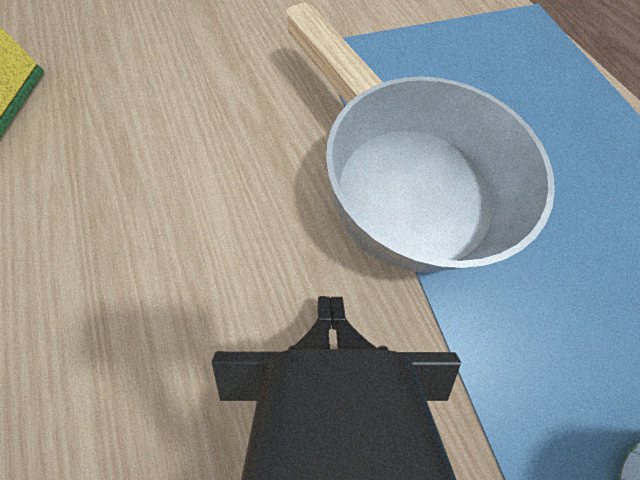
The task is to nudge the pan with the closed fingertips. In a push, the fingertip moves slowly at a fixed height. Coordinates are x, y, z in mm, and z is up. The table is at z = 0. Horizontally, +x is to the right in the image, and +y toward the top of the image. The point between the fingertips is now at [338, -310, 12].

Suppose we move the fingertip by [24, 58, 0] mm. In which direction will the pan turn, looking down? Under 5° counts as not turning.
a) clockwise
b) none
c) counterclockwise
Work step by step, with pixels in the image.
The push goes from [330, 301] to [364, 211].
In the image, it goes mostly up.
The center of mass is at [414, 174].
The push's line passes left of the center of mass.
Pushing up, left of the center of mass, turns it clockwise.
Answer: a
